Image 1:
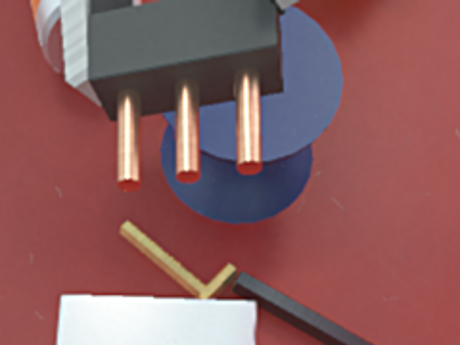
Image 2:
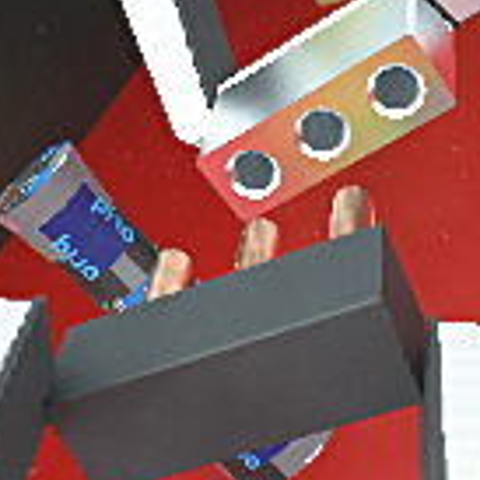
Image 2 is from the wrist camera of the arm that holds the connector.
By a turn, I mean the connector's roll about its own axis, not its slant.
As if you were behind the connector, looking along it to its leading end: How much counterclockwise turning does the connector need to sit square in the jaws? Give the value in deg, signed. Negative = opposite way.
-24
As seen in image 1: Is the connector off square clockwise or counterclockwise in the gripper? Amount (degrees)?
clockwise, 24°
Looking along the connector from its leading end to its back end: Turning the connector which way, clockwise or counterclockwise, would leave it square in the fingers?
counterclockwise
